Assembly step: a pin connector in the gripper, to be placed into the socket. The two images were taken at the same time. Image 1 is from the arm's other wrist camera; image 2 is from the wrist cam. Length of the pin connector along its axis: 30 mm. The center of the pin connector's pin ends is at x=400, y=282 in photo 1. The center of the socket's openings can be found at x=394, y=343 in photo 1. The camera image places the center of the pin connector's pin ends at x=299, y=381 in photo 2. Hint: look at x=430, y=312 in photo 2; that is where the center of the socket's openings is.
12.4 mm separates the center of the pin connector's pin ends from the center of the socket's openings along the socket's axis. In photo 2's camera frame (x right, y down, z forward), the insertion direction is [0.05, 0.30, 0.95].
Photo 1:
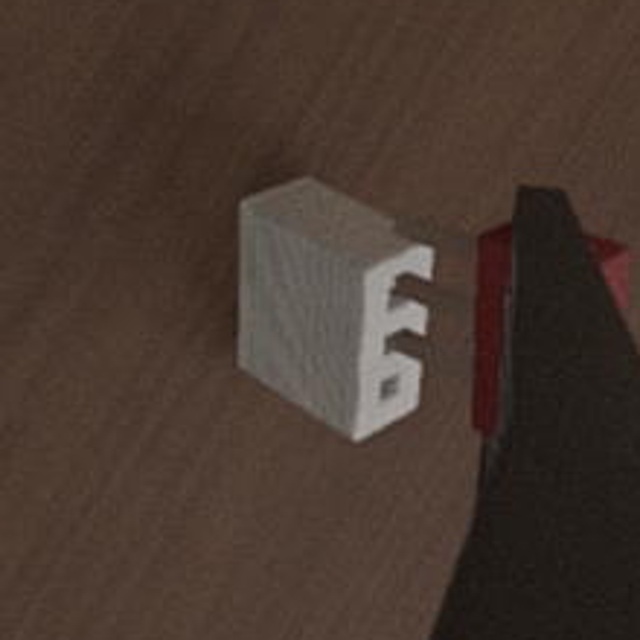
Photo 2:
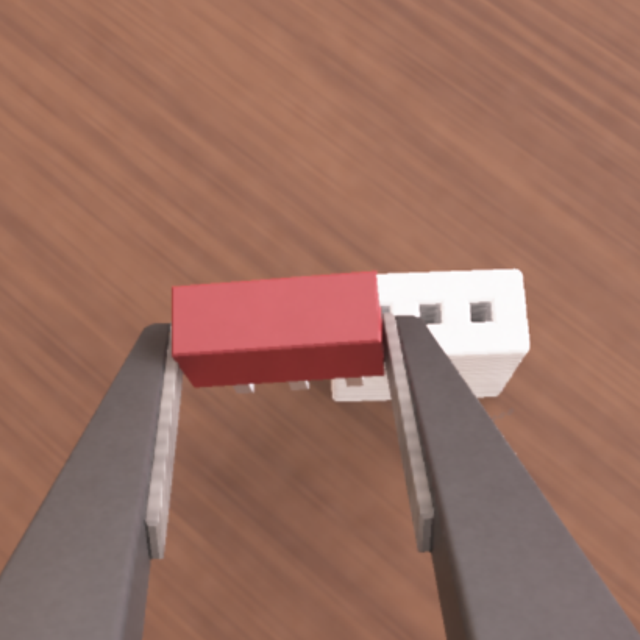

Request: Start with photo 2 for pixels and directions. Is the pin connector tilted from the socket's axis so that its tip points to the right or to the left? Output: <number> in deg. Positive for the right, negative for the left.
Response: +6
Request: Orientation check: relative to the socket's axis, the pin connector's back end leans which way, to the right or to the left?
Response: left
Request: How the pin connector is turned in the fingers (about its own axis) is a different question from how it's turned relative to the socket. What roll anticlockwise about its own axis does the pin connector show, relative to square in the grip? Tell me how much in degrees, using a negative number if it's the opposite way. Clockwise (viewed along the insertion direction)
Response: 0
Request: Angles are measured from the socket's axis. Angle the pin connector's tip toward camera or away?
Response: toward
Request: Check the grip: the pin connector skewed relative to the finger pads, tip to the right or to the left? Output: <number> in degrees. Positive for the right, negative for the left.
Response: +6
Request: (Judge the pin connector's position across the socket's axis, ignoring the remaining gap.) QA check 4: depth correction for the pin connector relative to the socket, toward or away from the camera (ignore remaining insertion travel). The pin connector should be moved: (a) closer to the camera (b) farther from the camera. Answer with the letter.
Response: b
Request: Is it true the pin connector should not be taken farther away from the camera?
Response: No
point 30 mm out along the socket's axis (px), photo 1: x=556, y=438
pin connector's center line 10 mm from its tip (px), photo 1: x=462, y=307
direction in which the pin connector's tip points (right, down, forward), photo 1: [-0.76, -0.33, 0.56]
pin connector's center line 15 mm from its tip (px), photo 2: x=287, y=350
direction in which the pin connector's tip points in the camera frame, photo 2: [0.16, 0.29, 0.94]
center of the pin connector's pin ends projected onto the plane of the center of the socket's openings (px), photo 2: x=299, y=404
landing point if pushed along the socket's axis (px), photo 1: x=330, y=244
